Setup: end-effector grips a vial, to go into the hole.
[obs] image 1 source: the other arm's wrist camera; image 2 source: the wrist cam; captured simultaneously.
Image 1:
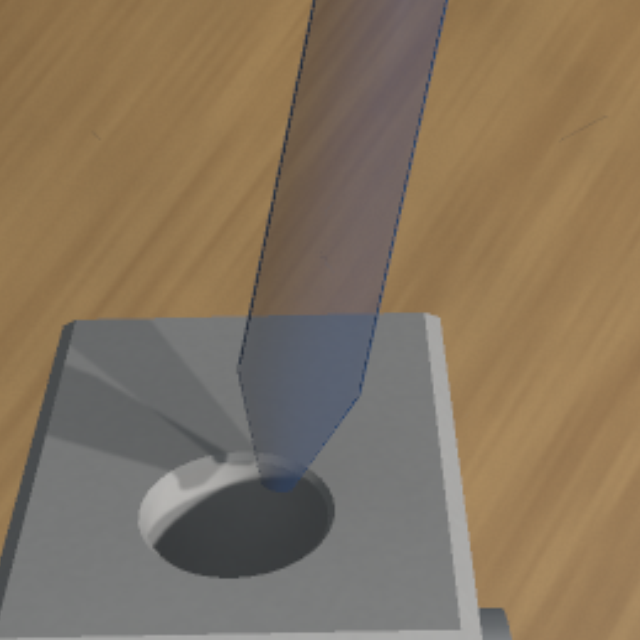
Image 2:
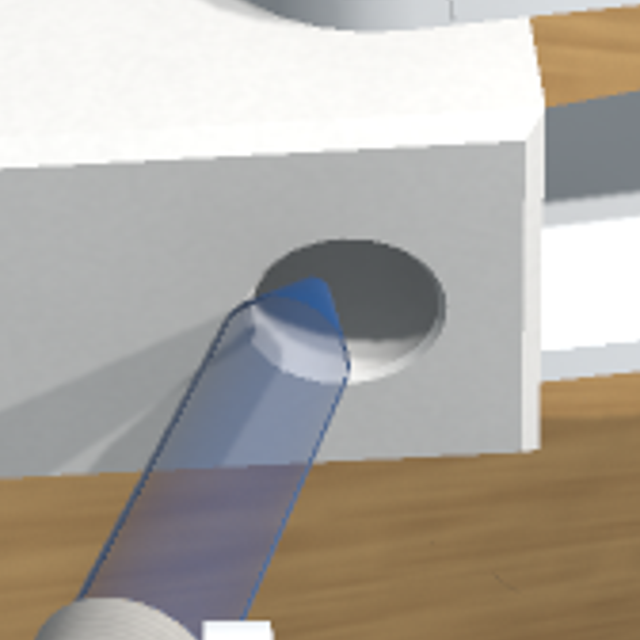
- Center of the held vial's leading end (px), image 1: [276, 486]
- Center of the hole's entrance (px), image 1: [236, 511]
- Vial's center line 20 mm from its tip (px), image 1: [338, 195]
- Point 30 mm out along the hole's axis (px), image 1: [210, 90]
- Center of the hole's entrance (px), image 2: [345, 312]
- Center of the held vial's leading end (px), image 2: [314, 291]
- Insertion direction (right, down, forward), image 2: [-0.01, -0.58, 0.82]
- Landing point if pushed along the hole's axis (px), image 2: [313, 285]
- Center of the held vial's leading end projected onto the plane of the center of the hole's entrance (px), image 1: [276, 492]
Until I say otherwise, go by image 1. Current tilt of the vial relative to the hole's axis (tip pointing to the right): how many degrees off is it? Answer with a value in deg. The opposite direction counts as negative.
-14.2
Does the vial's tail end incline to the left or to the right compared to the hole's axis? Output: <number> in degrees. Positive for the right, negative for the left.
14.2
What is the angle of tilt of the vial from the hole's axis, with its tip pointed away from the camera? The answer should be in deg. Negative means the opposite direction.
-15.8
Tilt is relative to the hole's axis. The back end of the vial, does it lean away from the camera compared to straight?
Yes
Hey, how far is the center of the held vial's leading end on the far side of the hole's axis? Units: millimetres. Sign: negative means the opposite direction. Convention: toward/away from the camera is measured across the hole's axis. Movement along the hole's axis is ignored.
1.7
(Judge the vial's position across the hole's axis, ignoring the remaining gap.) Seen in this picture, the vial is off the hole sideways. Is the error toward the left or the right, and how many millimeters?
Toward the right, 2.7 mm
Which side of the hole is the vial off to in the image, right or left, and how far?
Right, 2.7 mm
